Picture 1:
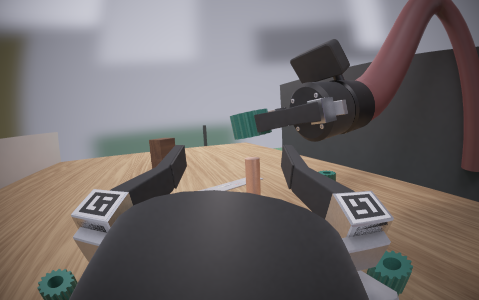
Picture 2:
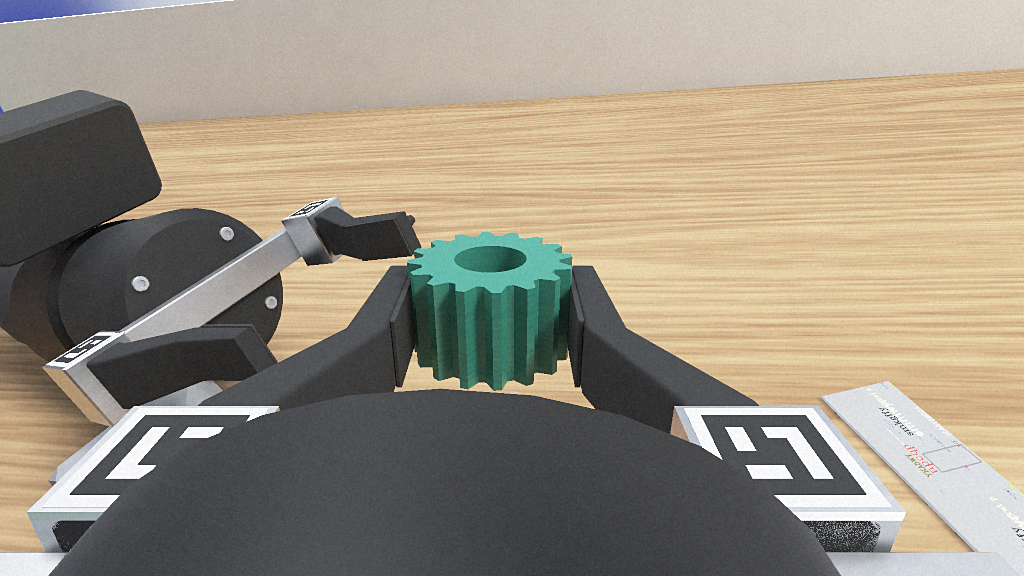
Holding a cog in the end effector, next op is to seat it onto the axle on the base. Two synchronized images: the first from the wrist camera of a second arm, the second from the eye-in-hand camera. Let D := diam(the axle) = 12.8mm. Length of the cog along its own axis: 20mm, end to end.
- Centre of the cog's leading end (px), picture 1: (253, 135)
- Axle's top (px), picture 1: (252, 158)
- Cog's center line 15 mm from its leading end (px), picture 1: (249, 117)
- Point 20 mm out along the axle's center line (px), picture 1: (251, 134)
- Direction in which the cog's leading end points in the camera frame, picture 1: [0.21, 0.97, 0.14]
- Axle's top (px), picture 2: (510, 410)
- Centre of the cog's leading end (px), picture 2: (492, 346)
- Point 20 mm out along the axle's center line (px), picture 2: (501, 341)
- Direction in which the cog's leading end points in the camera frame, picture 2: [0.00, 0.91, 0.41]
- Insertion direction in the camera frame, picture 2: [0.09, 0.84, 0.53]
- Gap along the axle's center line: 20 mm
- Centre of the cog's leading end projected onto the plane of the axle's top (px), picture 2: (501, 413)
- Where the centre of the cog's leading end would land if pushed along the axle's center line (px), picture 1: (254, 158)

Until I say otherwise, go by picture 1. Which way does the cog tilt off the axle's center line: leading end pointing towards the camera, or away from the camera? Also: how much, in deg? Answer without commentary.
Towards, 1 degree

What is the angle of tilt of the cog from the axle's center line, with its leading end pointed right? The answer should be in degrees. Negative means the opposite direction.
9

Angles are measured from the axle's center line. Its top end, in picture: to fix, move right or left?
right

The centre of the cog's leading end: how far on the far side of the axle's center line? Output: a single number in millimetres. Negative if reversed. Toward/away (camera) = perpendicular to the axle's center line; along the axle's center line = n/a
-1

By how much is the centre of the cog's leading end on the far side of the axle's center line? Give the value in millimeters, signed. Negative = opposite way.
-1

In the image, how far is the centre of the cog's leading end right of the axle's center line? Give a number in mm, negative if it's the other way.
2

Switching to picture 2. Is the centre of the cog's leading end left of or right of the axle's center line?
Left

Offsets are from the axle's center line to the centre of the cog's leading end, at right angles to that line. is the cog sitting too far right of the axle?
no
